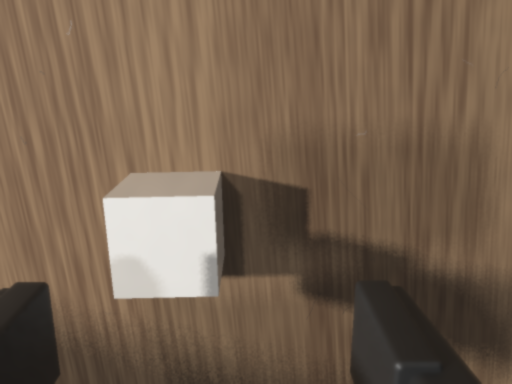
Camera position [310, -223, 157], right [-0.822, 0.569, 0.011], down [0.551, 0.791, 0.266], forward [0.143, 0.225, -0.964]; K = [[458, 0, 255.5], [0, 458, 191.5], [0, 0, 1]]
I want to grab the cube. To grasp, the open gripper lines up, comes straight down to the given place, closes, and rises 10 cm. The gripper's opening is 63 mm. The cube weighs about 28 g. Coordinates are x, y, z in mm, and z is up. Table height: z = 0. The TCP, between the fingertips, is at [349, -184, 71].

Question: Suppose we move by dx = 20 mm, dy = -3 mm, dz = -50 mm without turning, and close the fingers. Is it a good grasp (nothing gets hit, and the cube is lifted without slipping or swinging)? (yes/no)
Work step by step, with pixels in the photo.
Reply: Open fingertips: [67, 269] and [262, 268]
Their height above the table: 21 mm
Way in: clear.
The fingers overlap it by 11 mm from their tips.
Width at the pads: 31 mm
Once gripped, the pads press on it head-on.
Weight: about 28 g
Center of mass: [171, 230], 11 mm horizontally from the middle of where it's gripped
The pads can hold that.
Answer: yes

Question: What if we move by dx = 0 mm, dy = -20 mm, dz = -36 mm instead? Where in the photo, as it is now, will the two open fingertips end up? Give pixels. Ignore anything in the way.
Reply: [60, 203] and [286, 203]

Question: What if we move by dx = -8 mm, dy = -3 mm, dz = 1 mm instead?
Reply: [71, 304] and [377, 302]

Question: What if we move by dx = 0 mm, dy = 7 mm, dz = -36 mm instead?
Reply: [121, 278] and [338, 277]
